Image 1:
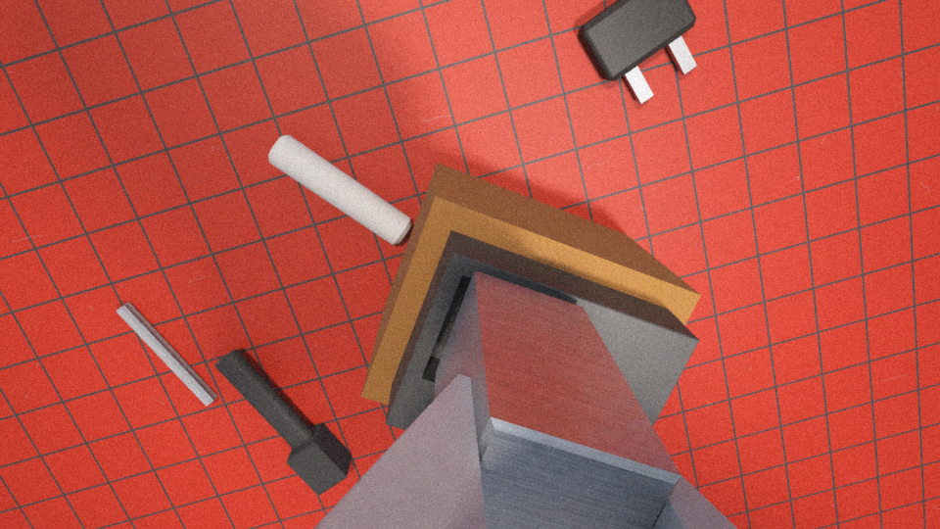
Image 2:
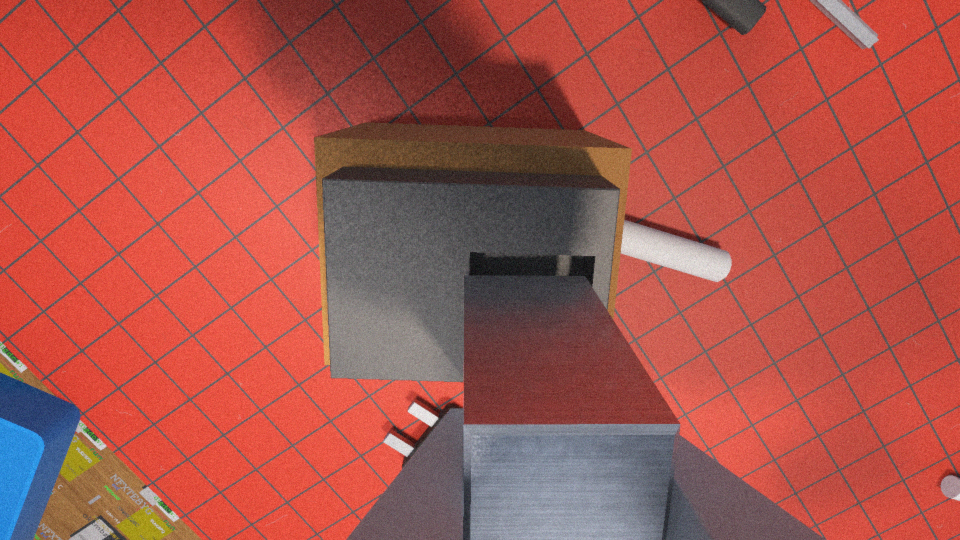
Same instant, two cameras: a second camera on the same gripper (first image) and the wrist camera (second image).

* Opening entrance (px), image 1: (496,346)
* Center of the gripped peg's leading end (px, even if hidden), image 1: (508,338)
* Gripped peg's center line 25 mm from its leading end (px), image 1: (516,378)
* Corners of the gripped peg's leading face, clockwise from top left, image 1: (476,274), (577,308), (537,397), (441,367)
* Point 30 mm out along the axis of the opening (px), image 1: (506,397)
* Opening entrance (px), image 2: (529,312)
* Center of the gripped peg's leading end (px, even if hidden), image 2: (522,330)
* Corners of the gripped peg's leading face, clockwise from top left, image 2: (468,278), (579,278), (573,379), (467,379)
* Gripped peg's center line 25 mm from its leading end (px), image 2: (531,368)
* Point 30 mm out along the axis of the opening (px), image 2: (538,357)
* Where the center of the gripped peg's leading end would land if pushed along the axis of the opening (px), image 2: (521,327)
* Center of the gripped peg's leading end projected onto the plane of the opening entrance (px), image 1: (507,335)
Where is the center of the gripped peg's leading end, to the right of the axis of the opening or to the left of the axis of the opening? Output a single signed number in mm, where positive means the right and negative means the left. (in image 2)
-2.9
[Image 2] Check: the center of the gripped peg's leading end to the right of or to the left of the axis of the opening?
Left
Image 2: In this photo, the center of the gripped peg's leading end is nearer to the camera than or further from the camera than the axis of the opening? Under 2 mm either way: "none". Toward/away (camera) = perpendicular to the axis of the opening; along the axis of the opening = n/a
Further
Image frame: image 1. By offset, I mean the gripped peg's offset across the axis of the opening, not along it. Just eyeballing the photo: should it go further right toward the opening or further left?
It should go further left.
